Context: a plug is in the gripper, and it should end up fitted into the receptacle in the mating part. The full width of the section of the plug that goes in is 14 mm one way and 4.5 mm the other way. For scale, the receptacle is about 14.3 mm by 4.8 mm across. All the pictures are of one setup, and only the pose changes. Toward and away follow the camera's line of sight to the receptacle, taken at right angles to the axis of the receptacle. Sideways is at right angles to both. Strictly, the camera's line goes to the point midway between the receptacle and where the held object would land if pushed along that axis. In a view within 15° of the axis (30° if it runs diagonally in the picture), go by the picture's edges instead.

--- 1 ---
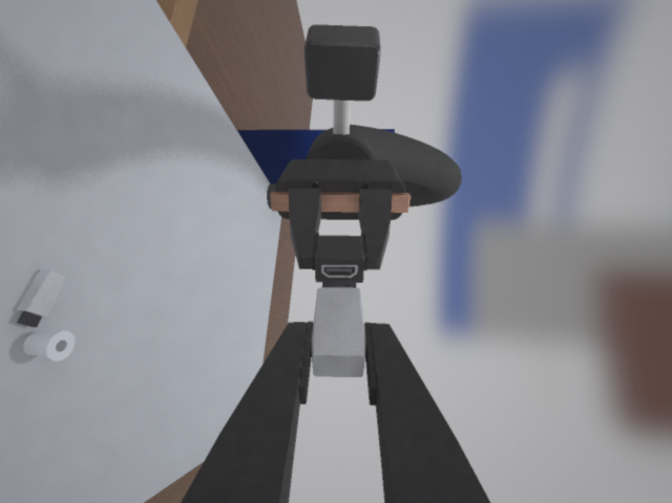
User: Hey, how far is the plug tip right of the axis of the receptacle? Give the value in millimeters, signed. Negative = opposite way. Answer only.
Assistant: 0.0
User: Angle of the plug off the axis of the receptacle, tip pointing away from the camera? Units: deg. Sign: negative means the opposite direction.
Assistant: 0
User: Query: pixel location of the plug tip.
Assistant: (339, 284)
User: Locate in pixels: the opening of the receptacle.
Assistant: (339, 271)
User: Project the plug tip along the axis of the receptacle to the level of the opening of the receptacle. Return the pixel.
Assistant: (339, 271)
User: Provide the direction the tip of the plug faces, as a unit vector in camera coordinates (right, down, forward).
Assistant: [0.02, -0.48, 0.88]

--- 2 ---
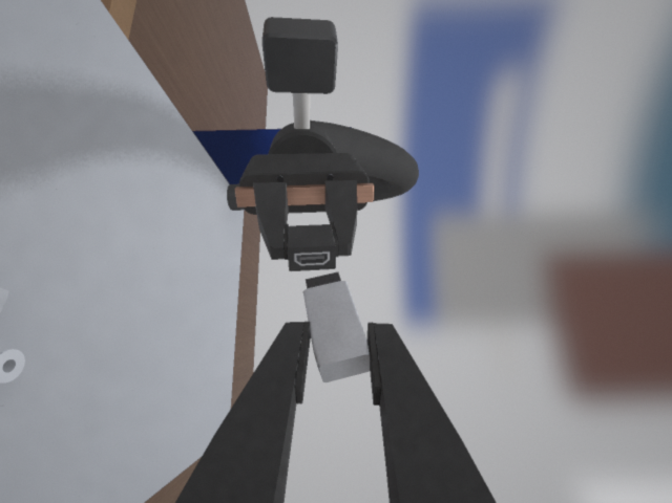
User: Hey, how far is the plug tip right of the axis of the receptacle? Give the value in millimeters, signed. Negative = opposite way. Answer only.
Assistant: 3.4
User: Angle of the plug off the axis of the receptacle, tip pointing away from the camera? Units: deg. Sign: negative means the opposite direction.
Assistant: -7
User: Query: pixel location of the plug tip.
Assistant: (322, 279)
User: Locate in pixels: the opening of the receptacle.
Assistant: (312, 258)
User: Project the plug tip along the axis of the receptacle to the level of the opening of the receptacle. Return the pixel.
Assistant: (319, 259)
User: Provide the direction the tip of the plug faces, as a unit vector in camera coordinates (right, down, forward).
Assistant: [-0.20, -0.57, 0.80]

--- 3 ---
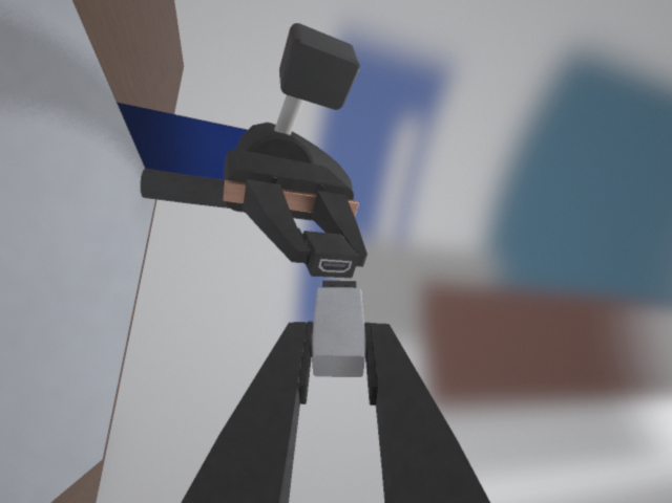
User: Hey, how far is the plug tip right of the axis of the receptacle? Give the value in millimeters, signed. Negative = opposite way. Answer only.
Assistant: -2.6
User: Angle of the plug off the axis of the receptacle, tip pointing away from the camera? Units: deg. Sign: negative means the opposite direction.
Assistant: 10
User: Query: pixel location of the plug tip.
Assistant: (339, 284)
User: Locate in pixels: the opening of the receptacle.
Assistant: (334, 266)
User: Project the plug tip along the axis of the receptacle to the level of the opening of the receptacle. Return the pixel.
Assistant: (327, 263)
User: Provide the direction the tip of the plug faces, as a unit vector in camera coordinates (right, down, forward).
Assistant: [0.02, -0.48, 0.88]

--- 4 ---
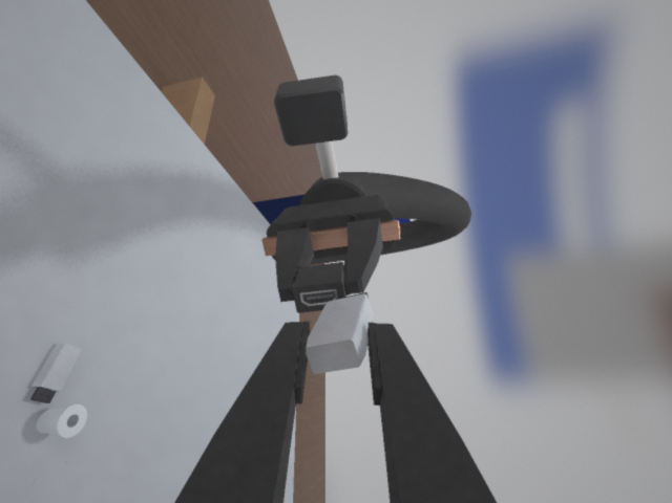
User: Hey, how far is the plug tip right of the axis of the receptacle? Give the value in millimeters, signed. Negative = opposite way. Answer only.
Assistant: 14.4
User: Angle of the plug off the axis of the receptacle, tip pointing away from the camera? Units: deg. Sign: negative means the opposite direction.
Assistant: 4
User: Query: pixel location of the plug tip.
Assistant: (352, 300)
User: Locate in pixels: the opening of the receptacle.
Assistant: (319, 297)
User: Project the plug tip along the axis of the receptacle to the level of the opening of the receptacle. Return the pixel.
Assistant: (352, 298)
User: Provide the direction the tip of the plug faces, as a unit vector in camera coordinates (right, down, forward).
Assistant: [0.19, -0.25, 0.95]
